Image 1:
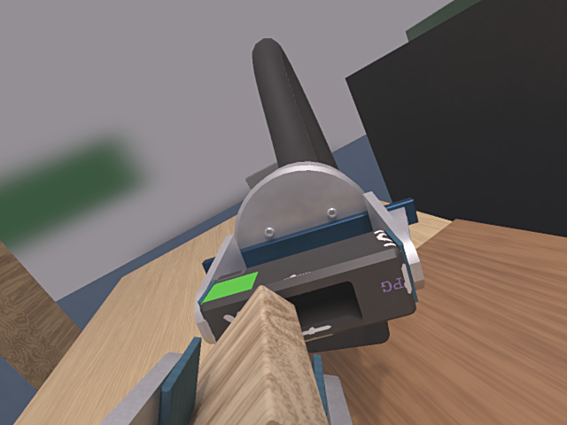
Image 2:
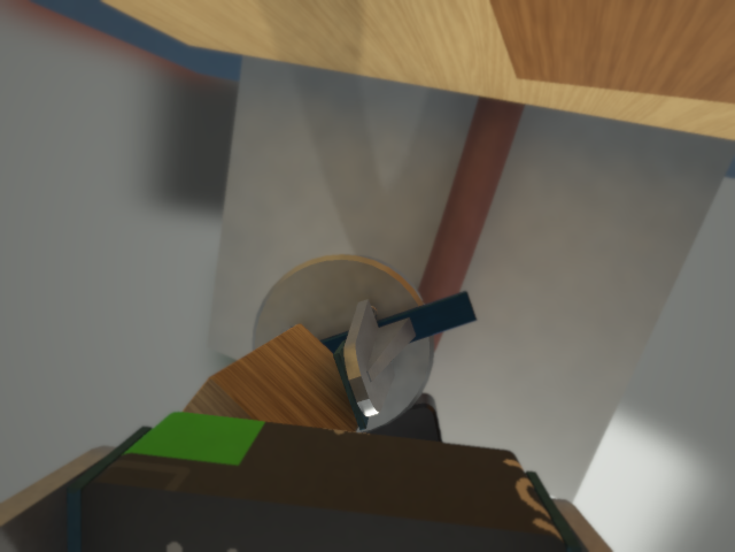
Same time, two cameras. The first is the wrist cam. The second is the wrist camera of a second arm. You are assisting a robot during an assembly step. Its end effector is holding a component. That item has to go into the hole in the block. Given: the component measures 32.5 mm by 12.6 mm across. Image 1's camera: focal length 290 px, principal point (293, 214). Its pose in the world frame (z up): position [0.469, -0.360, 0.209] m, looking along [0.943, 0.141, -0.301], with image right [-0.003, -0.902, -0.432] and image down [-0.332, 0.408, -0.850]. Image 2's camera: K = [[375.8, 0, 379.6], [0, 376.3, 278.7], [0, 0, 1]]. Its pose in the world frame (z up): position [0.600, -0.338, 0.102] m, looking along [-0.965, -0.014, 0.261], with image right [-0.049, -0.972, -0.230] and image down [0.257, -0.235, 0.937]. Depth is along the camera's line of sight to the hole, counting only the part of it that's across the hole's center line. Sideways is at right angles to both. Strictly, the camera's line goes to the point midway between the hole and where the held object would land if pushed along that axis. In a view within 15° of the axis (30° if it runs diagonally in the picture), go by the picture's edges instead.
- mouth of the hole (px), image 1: (303, 315)
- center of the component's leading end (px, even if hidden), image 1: (245, 338)
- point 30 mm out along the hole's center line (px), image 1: (301, 400)
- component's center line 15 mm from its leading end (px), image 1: (243, 376)
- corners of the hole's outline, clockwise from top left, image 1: (243, 309), (351, 279), (363, 320), (258, 347)
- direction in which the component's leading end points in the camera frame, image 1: [-0.14, -0.18, 0.97]
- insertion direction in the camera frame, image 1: [0.05, -0.23, 0.97]
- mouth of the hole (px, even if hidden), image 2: (332, 475)
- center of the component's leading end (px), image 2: (250, 451)
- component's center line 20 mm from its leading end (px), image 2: (293, 405)
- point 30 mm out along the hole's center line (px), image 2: (348, 400)
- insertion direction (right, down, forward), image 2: [-0.02, 0.15, -0.99]
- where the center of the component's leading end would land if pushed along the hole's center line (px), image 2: (240, 467)
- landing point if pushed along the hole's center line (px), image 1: (248, 327)

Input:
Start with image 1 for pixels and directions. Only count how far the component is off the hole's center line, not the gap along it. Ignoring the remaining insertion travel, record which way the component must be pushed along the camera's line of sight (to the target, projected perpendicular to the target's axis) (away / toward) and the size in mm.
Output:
Toward, 7.7 mm

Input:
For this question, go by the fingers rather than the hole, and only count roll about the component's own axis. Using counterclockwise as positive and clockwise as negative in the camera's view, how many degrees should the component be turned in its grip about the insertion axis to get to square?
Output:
+29°

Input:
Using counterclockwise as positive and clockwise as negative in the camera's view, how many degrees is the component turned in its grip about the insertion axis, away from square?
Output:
-29°

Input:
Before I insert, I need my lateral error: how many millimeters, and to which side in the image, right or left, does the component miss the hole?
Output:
15.5 mm, left

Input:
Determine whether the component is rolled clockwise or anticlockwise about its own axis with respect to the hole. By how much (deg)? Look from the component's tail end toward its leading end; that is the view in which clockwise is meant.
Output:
34 degrees anticlockwise

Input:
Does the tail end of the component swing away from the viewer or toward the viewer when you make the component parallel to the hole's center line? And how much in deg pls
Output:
4 degrees away

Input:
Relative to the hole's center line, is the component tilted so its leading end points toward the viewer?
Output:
no

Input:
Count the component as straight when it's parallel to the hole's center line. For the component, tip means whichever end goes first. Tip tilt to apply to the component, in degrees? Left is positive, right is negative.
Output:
-10°

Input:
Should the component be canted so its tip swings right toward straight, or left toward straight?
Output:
Right

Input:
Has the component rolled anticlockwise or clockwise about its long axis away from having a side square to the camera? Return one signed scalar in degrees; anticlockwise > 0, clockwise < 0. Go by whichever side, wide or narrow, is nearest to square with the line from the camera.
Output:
-33
